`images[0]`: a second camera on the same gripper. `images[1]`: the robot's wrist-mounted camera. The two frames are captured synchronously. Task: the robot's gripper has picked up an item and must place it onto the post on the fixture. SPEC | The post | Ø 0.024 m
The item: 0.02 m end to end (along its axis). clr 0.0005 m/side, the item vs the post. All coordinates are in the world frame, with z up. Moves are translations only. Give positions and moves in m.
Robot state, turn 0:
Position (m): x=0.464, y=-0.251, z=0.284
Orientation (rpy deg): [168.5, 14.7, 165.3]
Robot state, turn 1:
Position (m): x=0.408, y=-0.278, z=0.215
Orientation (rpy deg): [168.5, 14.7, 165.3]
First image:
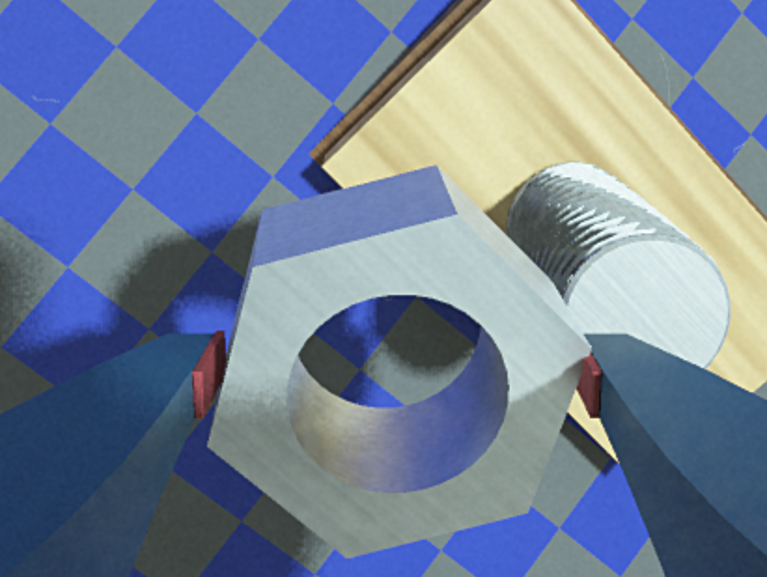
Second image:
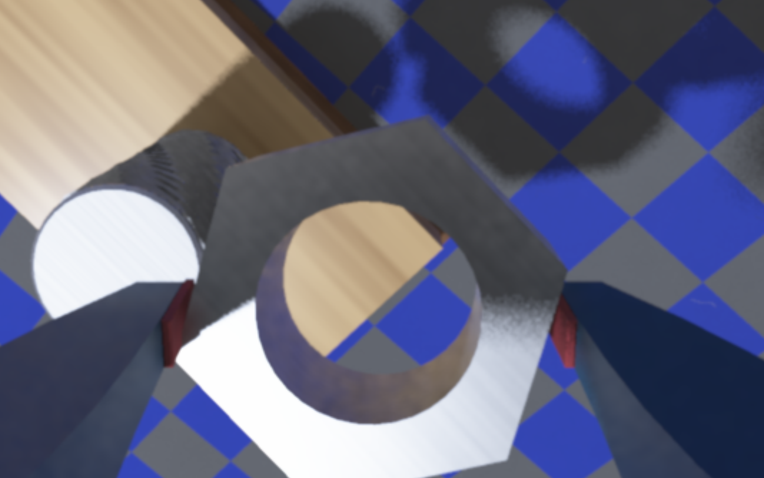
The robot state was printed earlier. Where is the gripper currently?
x=0.408, y=-0.278, z=0.215
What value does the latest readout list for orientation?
[168.5, 14.7, 165.3]
